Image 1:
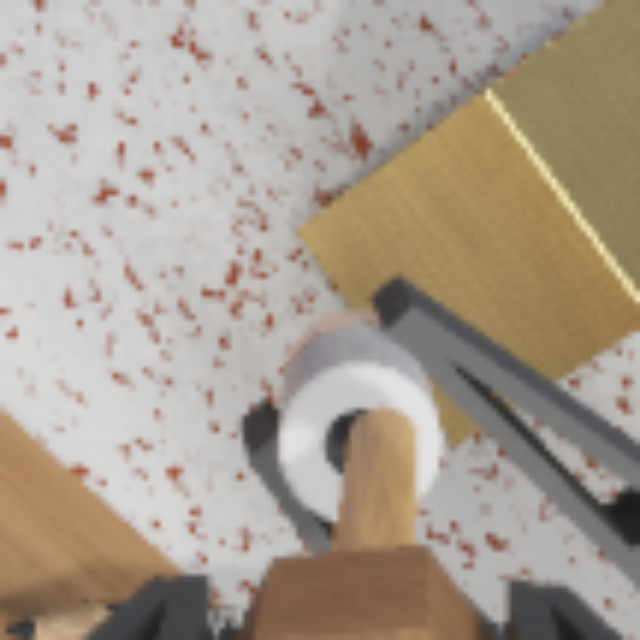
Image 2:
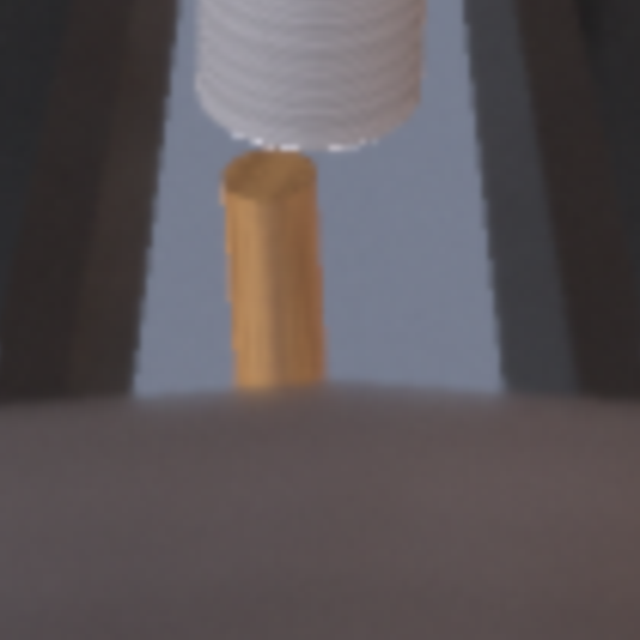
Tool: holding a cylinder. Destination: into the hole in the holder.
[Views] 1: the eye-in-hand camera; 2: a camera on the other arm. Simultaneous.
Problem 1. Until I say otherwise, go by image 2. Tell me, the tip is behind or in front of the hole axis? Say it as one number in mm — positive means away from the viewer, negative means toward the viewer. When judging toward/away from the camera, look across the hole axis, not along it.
-0.3

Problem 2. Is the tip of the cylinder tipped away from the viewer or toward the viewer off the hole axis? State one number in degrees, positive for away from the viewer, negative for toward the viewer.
1.3
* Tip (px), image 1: [383, 441]
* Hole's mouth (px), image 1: [360, 445]
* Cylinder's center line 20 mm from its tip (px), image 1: [376, 517]
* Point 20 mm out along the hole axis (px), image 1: [364, 496]
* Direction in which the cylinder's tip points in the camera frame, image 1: [0.00, -0.17, 0.99]
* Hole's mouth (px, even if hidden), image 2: [308, 91]
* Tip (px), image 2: [269, 174]
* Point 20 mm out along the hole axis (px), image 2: [295, 417]
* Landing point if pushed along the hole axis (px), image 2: [272, 94]
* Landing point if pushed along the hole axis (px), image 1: [382, 430]

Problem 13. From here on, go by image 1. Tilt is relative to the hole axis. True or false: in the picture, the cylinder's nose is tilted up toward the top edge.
True

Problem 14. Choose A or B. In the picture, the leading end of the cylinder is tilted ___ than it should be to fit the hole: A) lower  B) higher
B
